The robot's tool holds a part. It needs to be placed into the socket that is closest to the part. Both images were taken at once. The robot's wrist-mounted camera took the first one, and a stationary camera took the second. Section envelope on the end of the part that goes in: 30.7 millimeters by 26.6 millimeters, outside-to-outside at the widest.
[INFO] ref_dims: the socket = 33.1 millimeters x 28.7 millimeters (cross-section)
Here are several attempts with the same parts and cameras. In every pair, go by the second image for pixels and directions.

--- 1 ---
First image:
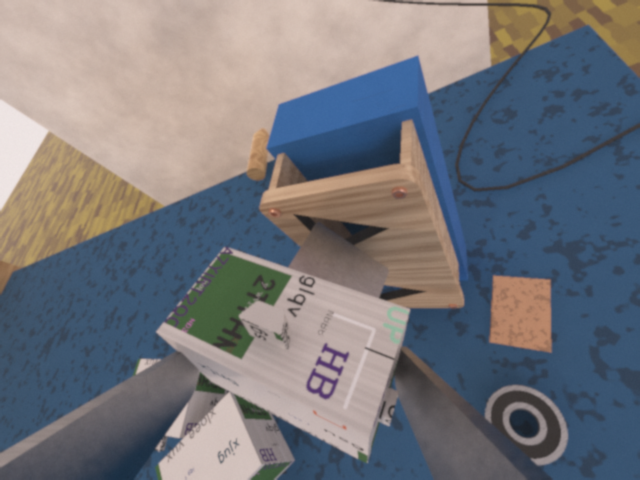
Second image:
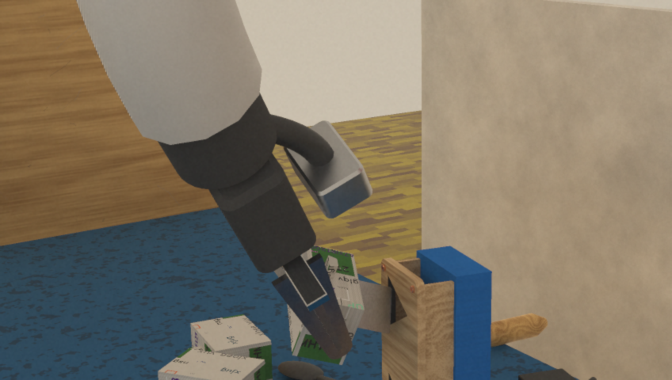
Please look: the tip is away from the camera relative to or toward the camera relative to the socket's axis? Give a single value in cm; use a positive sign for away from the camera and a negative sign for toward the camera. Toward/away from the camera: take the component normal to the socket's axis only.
+0.21

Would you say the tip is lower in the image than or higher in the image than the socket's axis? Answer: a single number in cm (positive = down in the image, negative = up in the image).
+0.56

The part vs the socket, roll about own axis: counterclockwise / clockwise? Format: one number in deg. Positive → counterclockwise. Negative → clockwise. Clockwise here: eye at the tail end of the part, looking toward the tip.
-17.7

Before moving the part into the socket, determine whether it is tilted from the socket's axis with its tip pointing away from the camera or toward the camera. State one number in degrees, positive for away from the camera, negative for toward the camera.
-3.0
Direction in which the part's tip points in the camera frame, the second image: [0.95, 0.23, 0.23]

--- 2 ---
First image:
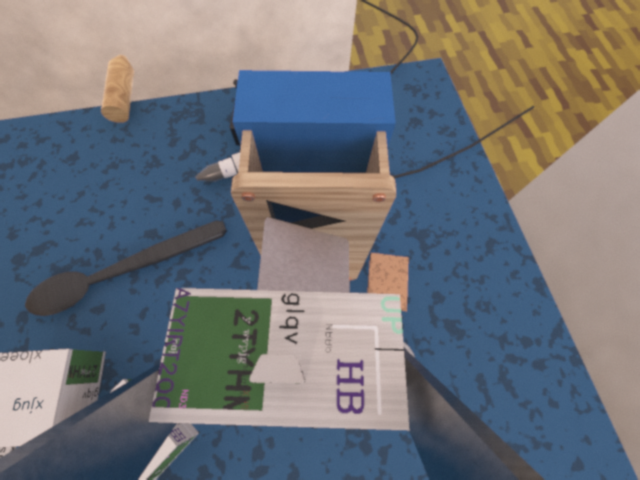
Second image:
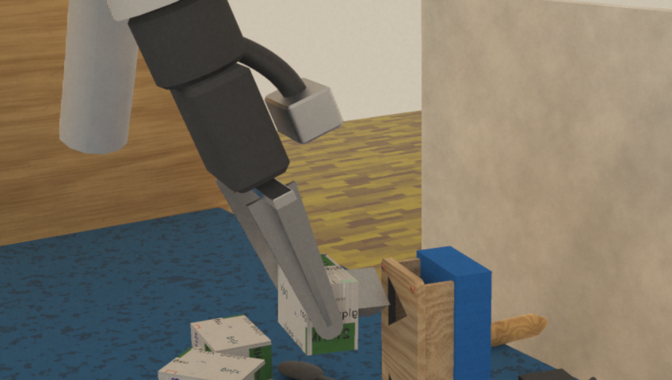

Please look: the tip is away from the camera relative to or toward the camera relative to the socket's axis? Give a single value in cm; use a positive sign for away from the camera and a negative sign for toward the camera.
-0.38

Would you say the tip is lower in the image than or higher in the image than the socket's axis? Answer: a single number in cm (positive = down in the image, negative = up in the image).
-0.71

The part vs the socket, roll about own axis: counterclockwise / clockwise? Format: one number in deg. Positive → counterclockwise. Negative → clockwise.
+0.9

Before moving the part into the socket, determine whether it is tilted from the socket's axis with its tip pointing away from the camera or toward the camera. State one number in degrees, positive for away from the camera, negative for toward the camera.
-0.8
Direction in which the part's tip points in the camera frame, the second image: [0.95, -0.07, 0.32]

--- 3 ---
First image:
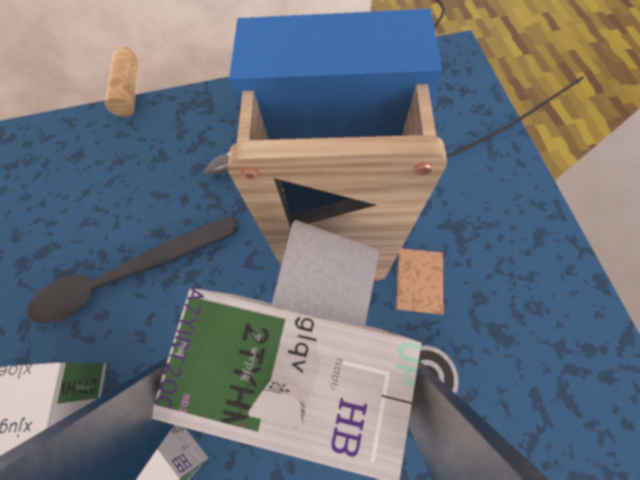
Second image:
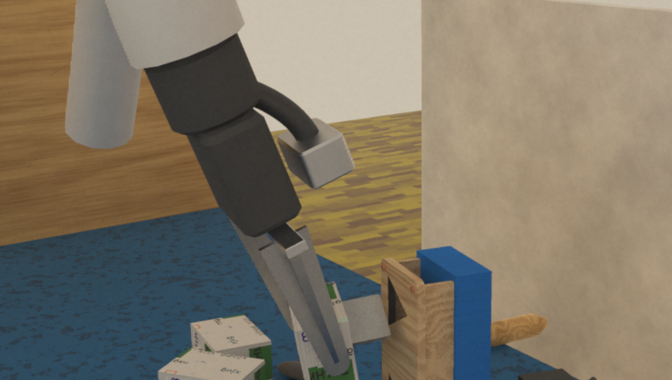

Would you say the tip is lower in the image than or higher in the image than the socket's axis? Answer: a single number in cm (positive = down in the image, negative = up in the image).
+0.93

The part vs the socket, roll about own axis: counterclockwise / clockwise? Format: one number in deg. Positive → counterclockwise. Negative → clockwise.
-2.7

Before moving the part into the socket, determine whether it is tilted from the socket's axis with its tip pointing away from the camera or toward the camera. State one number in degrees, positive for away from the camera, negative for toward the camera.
-15.8
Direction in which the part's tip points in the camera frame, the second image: [0.98, -0.19, 0.08]

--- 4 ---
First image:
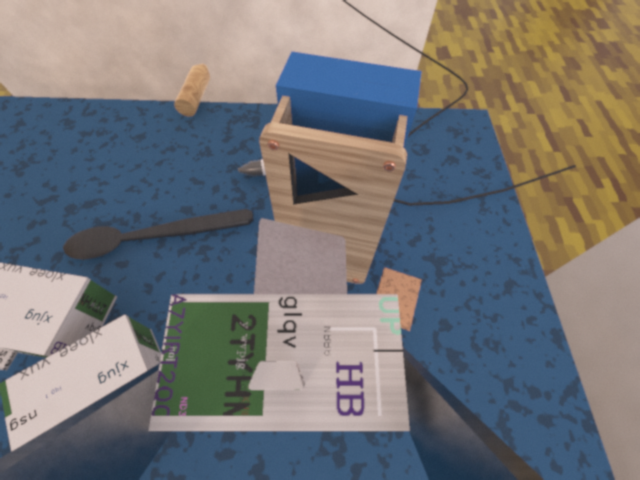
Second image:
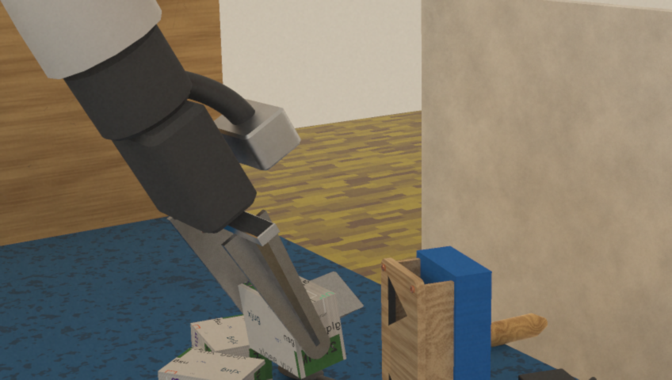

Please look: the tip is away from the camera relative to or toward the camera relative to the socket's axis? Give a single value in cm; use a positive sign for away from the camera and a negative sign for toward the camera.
-0.38

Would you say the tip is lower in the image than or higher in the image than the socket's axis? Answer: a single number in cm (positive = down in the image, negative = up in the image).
-0.86

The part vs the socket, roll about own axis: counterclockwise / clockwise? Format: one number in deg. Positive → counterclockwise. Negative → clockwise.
0.0

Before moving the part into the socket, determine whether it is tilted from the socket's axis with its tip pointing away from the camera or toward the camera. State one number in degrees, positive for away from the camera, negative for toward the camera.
+9.1
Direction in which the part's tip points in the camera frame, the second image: [0.82, -0.29, 0.49]

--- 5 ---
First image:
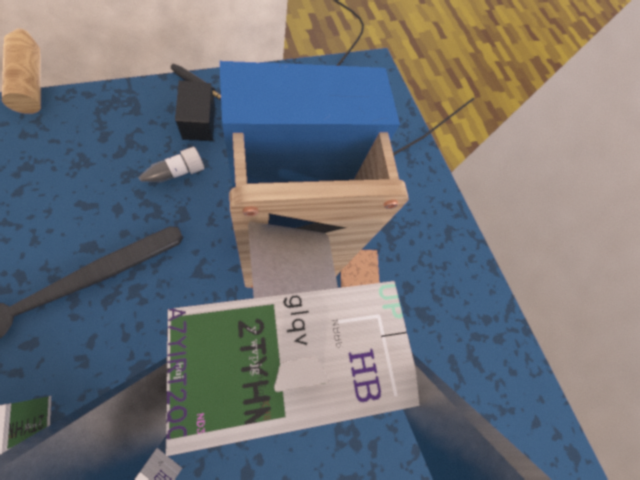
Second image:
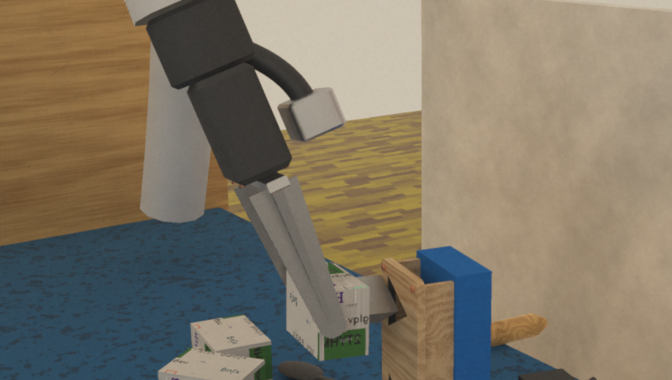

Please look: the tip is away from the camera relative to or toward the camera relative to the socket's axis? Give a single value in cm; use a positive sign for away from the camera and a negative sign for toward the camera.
+0.59

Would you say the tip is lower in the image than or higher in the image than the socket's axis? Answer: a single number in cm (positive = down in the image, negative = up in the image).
-0.23

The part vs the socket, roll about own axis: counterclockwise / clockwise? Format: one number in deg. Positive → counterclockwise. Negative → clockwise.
+2.0

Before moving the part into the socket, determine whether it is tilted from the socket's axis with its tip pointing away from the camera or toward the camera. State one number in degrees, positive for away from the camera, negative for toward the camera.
+1.6
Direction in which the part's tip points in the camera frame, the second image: [0.93, -0.06, 0.36]
